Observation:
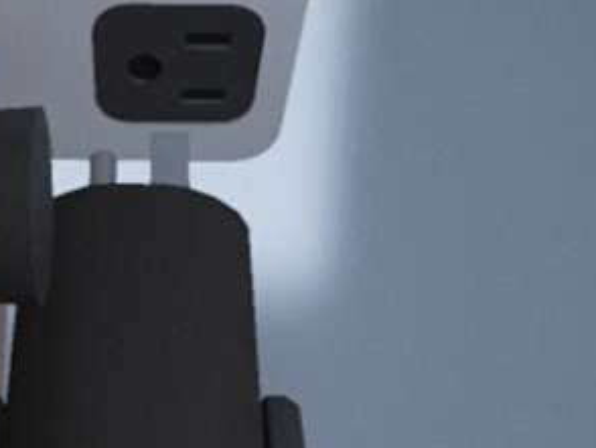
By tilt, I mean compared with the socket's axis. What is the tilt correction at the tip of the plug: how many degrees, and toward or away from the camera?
4° away from the camera
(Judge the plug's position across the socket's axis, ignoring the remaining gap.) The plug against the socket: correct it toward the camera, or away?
toward the camera
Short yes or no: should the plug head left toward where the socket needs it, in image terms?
No
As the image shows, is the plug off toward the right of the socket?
No
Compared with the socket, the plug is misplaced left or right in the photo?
Left
